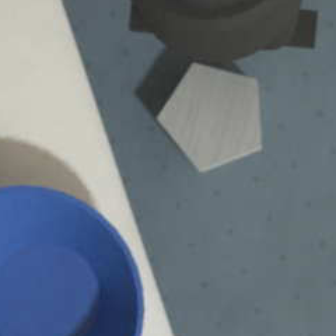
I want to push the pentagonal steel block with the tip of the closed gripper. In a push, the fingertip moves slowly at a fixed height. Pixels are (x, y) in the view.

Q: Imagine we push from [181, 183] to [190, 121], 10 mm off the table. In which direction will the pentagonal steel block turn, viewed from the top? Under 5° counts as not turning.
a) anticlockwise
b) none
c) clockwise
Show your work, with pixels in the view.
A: In the view, it goes mostly up.
The center of mass is at [215, 118].
The push's line passes left of the center of mass.
Pushing up, left of the center of mass, turns it clockwise.
Answer: c
